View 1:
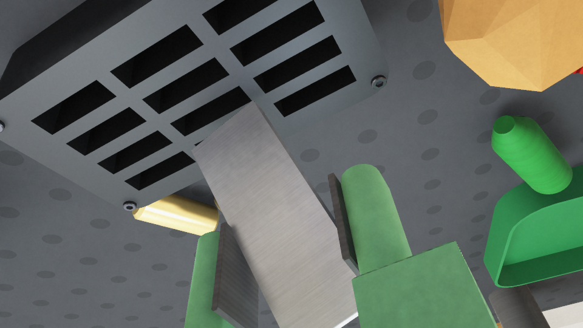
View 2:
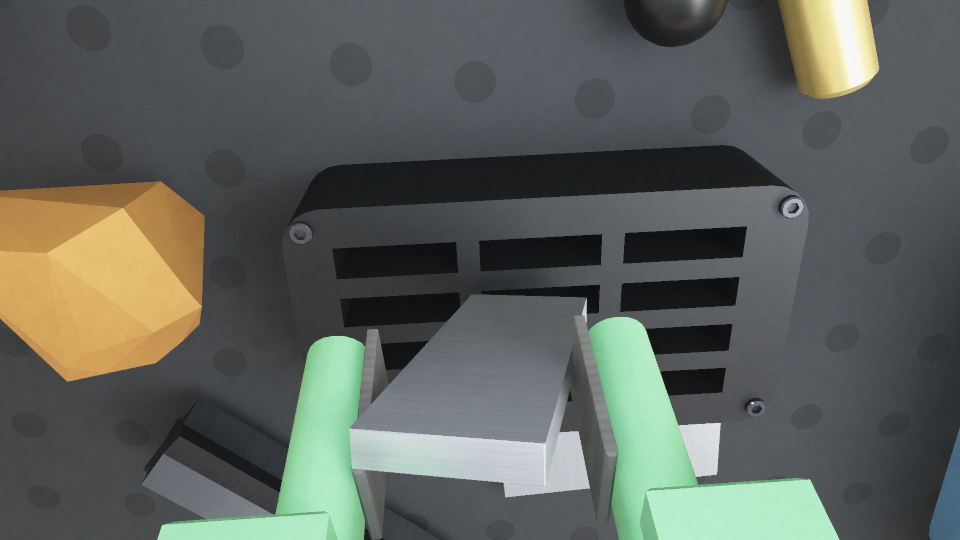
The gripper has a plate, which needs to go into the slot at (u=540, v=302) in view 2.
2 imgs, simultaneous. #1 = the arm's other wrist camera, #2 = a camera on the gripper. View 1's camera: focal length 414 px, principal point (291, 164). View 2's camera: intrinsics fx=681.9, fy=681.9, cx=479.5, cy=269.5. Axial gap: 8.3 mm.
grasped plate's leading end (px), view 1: (226, 128)
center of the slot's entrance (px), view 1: (210, 112)
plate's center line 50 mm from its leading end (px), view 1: (293, 245)
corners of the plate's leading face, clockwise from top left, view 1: (190, 149), (252, 99), (261, 108), (201, 155)
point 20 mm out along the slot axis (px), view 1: (212, 152)
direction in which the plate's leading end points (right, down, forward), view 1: [-0.48, -0.73, 0.49]
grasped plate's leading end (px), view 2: (528, 308)
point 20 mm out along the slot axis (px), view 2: (551, 345)
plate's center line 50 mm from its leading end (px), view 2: (484, 386)
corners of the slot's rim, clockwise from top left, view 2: (481, 291), (599, 284), (598, 313), (482, 319)
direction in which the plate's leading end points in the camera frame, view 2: [0.22, -0.22, 0.95]
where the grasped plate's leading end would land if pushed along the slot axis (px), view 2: (525, 291)
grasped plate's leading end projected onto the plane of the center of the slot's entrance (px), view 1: (225, 113)

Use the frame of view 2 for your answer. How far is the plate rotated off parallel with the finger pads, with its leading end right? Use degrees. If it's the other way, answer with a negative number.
14

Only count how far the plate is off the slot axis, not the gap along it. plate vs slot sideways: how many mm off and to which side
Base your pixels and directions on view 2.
3.3 mm, left

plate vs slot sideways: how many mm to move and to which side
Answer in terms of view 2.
3.3 mm, right

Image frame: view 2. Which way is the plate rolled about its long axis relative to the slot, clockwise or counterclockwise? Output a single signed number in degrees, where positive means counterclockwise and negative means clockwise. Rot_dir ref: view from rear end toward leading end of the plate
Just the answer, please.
1

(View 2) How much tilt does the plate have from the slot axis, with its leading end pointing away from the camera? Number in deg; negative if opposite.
17

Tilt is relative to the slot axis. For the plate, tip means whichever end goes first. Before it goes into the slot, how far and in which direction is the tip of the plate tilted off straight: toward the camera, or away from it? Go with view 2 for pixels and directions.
17° away from the camera

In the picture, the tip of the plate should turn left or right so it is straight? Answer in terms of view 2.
left

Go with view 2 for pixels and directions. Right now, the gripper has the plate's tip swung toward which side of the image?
Right

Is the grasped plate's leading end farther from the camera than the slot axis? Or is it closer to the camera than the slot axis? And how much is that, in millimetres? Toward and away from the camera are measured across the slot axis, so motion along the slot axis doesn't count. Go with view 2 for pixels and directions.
closer, 4.0 mm

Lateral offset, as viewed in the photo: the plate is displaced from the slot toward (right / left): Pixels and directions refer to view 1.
Right

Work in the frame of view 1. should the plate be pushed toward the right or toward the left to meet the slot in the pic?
toward the left
